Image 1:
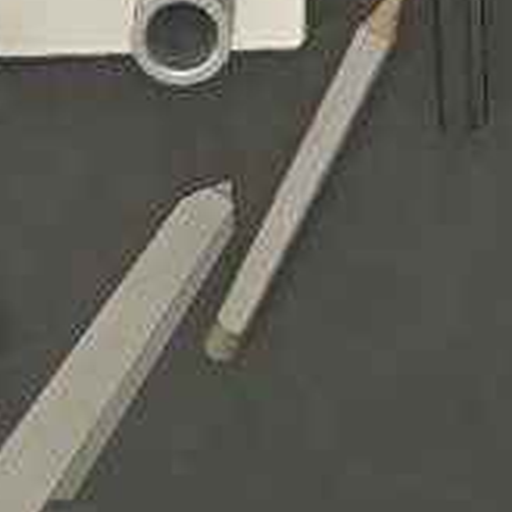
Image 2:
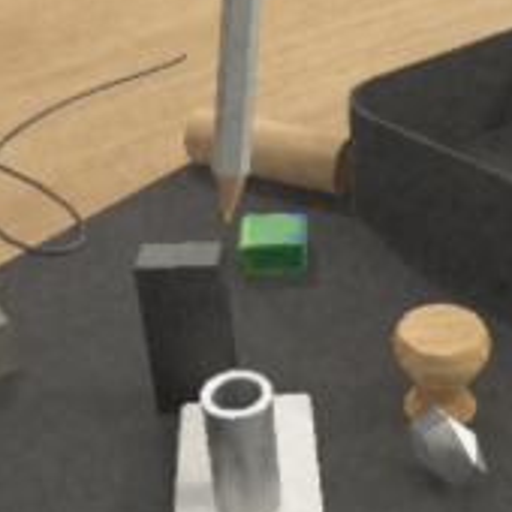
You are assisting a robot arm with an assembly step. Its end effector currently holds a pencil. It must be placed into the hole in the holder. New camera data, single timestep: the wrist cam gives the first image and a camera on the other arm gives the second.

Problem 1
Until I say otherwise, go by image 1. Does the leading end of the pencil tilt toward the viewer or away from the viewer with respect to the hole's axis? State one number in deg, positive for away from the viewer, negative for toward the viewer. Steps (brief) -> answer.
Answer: Leading end at [227, 185]
50 mm back along its center line: [136, 323]
If it were straight, that would be at [214, 377]
The difference has a component of 37.2 px toward the viewer
At about 5.88 px/mm, that's 37.2 / 5.88 = 6.3 mm
Its rear end leans asin(6.3 / 50) = 7° that way, so its leading end points away from the viewer
So: 7
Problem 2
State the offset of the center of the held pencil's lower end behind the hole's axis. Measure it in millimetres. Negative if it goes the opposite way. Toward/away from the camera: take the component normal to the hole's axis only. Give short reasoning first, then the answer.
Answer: Image 1: leading end at [227, 185], hole at [181, 38]
Image 2: leading end at [227, 222], hole at [236, 393]
Let g be the gap along the axis, d the offset away from image 1's camera, and s the offset to the right in image 1
s ≈ 11.5 mm
In image 1 it looks 22.0 mm out along the axis: 0.42 g + 0.91 d - 0.05 s = 22.0
In image 2 it looks 42.7 mm out along the axis: 0.77 g + 0.12 d - 0.62 s = 42.7
Solving: g = 65.6 mm, d = -5.5 mm
So: -5.5
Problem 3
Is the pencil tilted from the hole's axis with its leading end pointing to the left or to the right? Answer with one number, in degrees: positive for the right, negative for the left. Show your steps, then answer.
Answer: Leading end at [227, 185]
50 mm back along its center line: [136, 323]
If it were straight, that would be at [214, 377]
The difference has a component of 83.7 px to the left
At about 7.51 px/mm, that's 83.7 / 7.51 = 11.1 mm
Its rear end leans asin(11.1 / 50) = 13° that way, so its leading end points to the right
So: 13
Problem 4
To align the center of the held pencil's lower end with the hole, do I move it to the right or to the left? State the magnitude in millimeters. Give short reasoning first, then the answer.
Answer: Leading end at [227, 185], hole at [181, 38]
Gap along the axis ≈ 65.3 mm
Pushed straight in, it lands at [239, 20]
Its miss has a component of 56.0 px to the right
Scale that way ≈ 4.87 px/mm
Offset = 56.0 / 4.87 = 11.5 mm
So: 11.5 mm left
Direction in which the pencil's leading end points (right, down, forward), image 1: [0.34, -0.50, 0.80]
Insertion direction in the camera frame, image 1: [0.13, -0.64, 0.76]
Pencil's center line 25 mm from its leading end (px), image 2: [233, 125]
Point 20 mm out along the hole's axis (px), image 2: [230, 339]
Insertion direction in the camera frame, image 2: [0.04, 0.86, 0.51]
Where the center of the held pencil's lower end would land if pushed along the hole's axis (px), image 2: [248, 419]
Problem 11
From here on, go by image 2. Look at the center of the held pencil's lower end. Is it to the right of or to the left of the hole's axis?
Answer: Right
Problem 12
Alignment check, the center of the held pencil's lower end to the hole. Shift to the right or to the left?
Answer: Left
